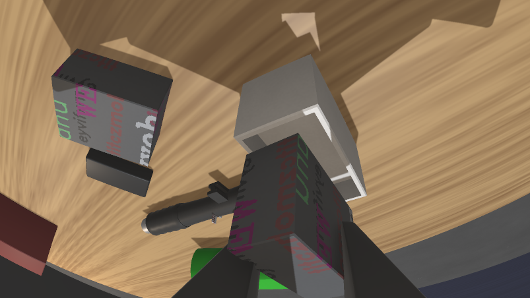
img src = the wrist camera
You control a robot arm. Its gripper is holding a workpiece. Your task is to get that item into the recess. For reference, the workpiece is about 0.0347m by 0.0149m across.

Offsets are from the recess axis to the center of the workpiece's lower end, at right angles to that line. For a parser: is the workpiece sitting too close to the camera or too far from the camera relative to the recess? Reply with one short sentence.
It is too far from the camera.
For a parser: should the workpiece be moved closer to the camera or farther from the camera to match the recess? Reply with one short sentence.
It should be moved closer to the camera.
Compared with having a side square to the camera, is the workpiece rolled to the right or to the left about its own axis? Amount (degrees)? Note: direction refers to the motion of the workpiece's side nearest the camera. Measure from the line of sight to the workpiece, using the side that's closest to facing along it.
Left, 28 degrees
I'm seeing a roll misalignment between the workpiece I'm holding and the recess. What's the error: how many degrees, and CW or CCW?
3° CCW
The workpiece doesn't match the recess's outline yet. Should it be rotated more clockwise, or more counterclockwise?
It should be rotated more clockwise.
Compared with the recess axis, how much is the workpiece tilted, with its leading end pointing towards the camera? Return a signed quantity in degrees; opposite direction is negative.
-7
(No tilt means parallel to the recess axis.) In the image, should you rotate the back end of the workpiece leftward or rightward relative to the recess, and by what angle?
Rightward, 3°
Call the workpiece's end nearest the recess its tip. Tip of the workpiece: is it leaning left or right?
Right.
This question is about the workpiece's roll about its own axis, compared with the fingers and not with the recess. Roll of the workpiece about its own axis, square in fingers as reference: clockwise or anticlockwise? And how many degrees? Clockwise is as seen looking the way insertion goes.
Anticlockwise, 29 degrees
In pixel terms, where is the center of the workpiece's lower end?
[304, 185]
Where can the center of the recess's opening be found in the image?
[310, 172]
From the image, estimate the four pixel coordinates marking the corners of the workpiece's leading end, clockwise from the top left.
[246, 153], [298, 131], [352, 209], [309, 222]
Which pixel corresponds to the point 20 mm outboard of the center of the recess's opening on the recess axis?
[315, 239]
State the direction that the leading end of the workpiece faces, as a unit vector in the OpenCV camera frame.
[0.03, -0.70, 0.72]
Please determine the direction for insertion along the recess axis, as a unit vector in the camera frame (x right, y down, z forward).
[-0.03, -0.77, 0.64]
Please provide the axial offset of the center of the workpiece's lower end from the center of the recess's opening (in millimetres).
2.3 mm
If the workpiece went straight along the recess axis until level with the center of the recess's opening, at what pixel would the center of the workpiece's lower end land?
[304, 178]
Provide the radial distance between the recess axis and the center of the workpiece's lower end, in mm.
3.4 mm
